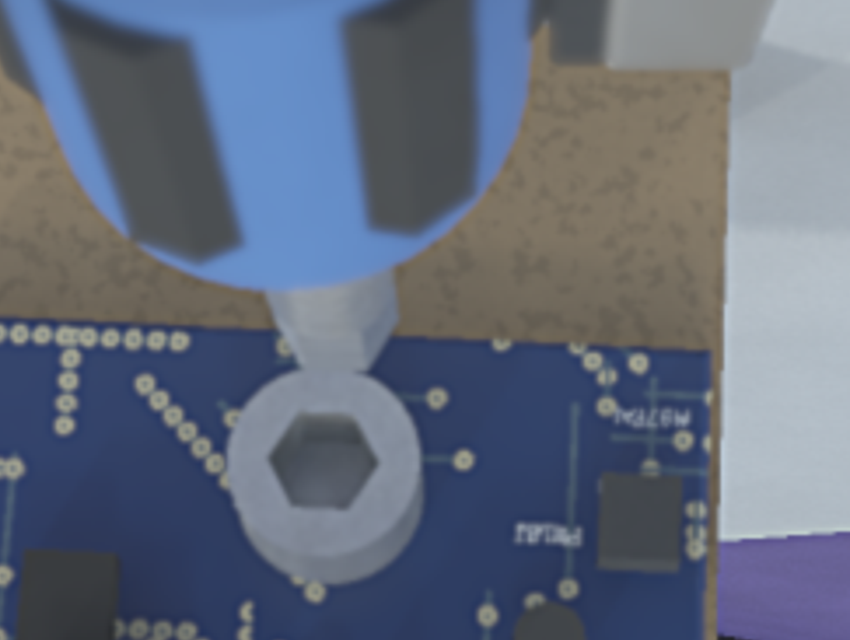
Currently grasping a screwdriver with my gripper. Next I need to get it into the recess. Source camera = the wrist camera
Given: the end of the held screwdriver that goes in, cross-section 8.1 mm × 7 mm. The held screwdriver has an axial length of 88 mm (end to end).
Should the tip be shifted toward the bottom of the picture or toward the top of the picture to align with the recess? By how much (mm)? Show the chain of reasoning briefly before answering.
Tip at [336, 321], recess at [323, 460]
Gap along the axis ≈ 39.5 mm
Pushed straight in, it lands at [363, 462]
Its miss has a component of 2.6 px toward the bottom of the picture
Scale that way ≈ 12.72 px/mm
Offset = 2.6 / 12.72 = 0.2 mm
Answer: up, 0.2 mm
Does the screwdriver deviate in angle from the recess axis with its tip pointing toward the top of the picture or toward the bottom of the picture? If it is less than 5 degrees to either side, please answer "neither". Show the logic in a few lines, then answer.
Tip at [336, 321]
50 mm back along its center line: [286, 48]
If it were straight, that would be at [286, 48]
The difference has a component of 0.0 px toward the top of the picture
At about 18.48 px/mm, that's 0.0 / 18.48 = 0.0 mm
Its tail end leans asin(0.0 / 50) = 0° that way
Answer: neither
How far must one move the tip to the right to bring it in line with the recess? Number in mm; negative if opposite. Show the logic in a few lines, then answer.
Tip at [336, 321], recess at [323, 460]
Gap along the axis ≈ 39.5 mm
Pushed straight in, it lands at [363, 462]
Its miss has a component of 40.1 px to the right
Scale that way ≈ 13.0 px/mm
Offset = 40.1 / 13.0 = 3.1 mm
Answer: -3.1
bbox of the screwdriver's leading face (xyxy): [287, 277, 386, 365]
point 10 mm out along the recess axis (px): [315, 428]
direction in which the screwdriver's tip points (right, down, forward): [0.02, 0.34, 0.94]
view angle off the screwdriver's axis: 16 degrees
